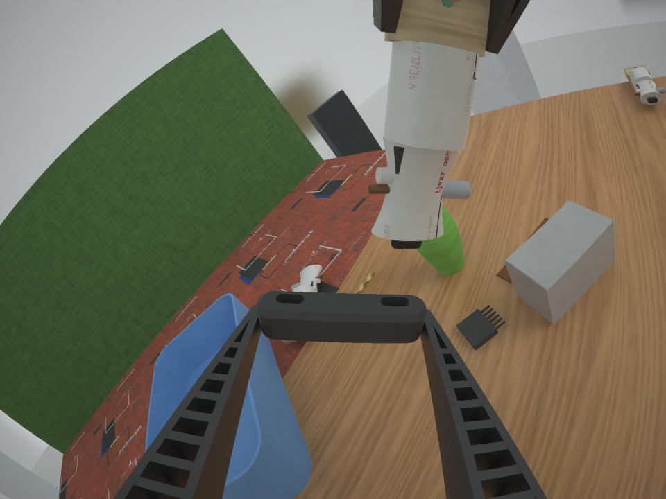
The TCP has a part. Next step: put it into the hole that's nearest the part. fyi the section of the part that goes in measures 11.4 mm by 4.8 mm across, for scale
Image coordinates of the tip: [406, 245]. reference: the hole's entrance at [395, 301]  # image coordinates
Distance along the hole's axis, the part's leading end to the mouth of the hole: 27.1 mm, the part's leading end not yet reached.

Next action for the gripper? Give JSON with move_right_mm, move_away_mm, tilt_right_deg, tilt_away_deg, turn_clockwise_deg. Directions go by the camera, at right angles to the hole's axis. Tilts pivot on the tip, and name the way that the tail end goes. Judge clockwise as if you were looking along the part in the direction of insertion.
{"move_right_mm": -0.4, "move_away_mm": -1.7, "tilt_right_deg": -1, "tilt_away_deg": -7, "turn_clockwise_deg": 12}
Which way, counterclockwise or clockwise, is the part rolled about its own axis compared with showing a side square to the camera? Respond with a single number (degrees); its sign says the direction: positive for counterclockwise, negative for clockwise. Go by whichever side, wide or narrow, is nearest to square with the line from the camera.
26.1
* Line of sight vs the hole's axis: 44.1°
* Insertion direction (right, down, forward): [0.00, 0.79, 0.62]
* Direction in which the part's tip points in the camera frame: [-0.06, 0.85, 0.52]
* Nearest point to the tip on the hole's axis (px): [404, 248]
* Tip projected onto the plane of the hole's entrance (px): [396, 298]
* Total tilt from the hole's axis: 7.6°
